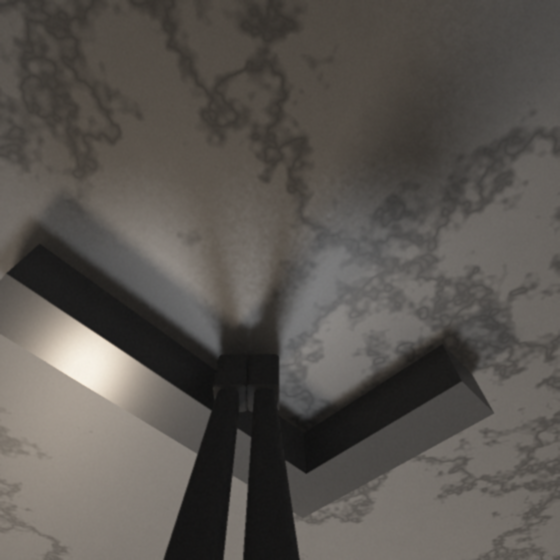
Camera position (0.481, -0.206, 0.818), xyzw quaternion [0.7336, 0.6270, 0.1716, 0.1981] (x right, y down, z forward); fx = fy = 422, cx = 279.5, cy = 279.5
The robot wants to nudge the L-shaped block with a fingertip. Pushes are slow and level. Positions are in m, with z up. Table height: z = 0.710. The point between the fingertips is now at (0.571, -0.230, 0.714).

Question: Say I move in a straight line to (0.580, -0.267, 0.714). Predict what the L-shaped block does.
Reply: It slides, and turns counterclockwise by about 15° (seen from above).
